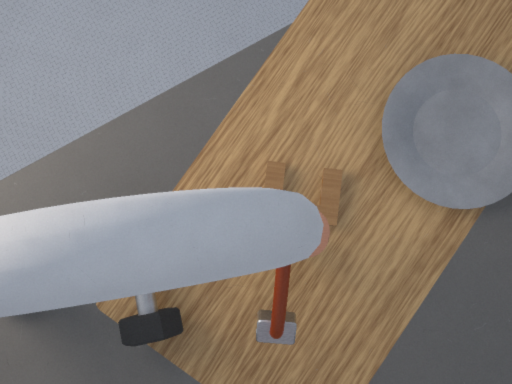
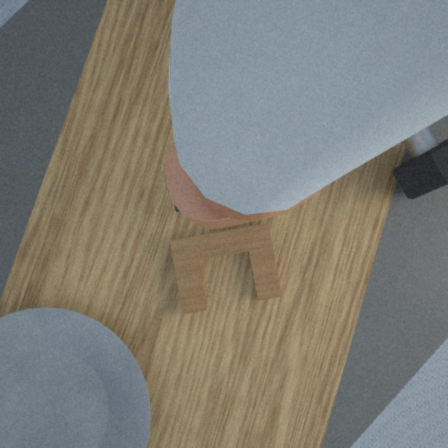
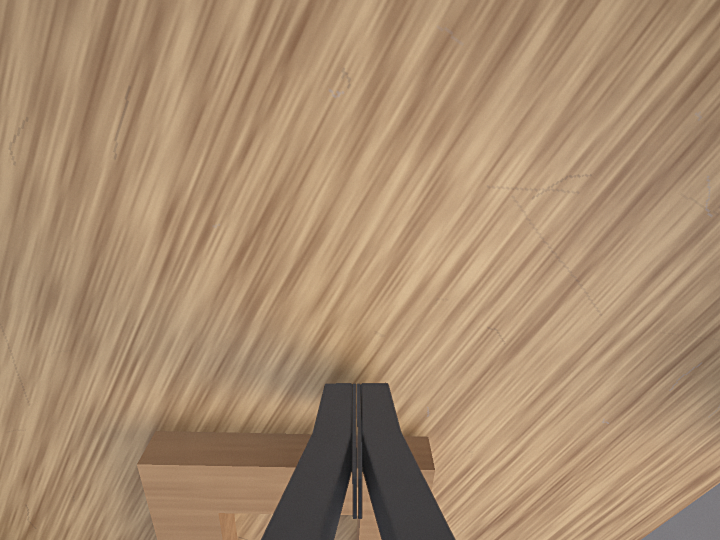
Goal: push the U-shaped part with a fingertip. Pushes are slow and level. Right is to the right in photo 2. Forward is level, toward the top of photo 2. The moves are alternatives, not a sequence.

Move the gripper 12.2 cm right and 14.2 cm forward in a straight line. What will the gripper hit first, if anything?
The dumbbell

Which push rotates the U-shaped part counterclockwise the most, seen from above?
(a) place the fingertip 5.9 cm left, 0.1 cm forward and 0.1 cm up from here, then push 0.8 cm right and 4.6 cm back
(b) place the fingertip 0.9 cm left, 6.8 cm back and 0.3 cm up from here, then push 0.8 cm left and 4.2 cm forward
(a)

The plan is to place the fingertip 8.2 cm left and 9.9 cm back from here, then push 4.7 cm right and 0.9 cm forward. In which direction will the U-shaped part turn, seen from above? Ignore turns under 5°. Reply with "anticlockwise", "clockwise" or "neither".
anticlockwise

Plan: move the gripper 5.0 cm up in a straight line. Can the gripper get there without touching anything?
Yes

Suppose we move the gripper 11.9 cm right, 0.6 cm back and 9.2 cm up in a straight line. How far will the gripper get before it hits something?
All the way
